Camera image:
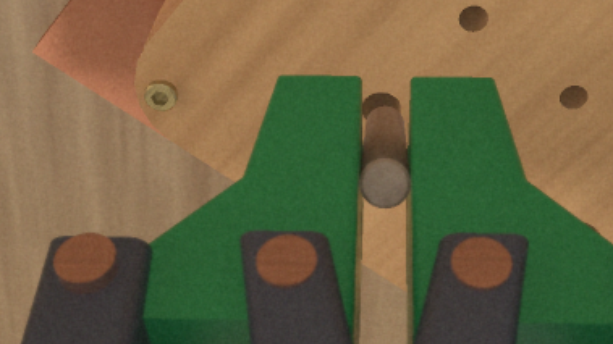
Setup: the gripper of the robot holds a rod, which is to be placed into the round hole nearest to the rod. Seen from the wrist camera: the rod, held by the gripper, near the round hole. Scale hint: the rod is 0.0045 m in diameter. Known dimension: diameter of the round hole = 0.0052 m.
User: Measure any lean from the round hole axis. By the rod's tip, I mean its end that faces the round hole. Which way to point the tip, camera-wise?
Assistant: Toward the camera.
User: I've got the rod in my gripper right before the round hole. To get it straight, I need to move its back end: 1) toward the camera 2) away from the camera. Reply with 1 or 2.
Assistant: 2
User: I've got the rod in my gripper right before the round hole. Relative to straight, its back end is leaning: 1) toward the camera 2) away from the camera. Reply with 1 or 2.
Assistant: 1
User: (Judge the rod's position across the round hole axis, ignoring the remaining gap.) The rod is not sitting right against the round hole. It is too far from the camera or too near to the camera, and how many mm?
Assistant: Too near to the camera, by 5 mm.
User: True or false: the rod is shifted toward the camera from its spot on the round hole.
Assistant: True
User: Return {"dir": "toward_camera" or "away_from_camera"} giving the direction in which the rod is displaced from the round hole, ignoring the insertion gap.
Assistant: {"dir": "toward_camera"}
